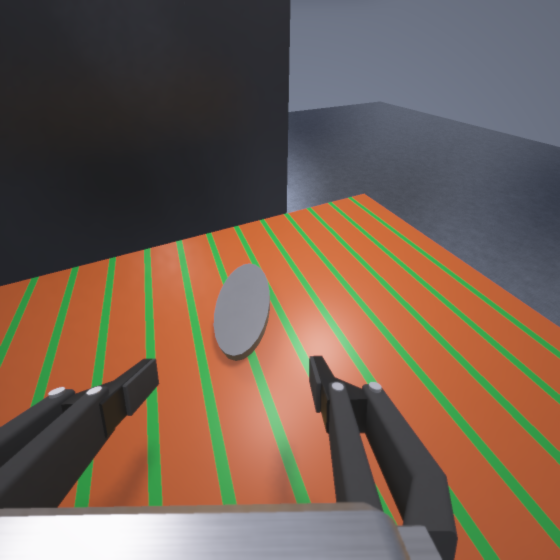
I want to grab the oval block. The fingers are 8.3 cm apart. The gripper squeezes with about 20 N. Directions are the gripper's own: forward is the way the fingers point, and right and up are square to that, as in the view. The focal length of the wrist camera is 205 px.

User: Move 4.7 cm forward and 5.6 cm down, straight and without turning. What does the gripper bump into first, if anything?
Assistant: The table

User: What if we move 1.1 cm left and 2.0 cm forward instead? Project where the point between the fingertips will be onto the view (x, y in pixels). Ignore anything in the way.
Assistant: (224, 351)

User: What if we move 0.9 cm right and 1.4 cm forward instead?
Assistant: (252, 355)
